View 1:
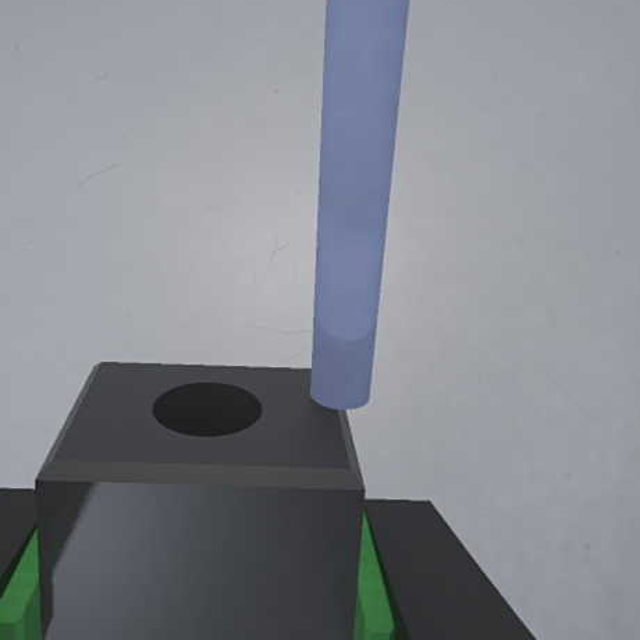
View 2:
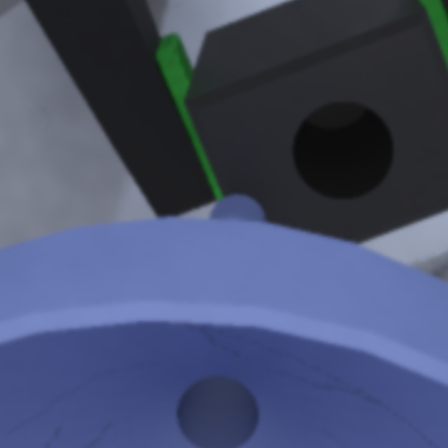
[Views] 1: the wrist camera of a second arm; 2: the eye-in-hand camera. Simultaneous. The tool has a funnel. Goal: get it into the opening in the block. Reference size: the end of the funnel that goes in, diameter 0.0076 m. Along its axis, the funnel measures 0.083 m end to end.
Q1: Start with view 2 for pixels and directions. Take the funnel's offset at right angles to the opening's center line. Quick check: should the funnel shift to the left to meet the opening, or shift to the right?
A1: It should shift to the right.
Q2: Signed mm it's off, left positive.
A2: 11.5 mm
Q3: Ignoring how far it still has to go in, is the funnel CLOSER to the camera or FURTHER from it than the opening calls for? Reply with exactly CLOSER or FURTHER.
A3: FURTHER
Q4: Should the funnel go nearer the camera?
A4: Yes
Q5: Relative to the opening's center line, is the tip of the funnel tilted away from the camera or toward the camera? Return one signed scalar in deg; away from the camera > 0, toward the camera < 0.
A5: 0
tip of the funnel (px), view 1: [339, 395]
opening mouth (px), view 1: [207, 407]
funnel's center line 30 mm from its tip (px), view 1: [360, 98]
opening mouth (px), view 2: [343, 150]
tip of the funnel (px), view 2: [237, 221]
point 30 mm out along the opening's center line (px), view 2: [361, 248]
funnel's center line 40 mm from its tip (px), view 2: [220, 393]
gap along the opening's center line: 0.1 mm
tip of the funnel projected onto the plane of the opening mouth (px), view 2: [237, 221]
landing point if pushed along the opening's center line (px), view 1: [339, 396]
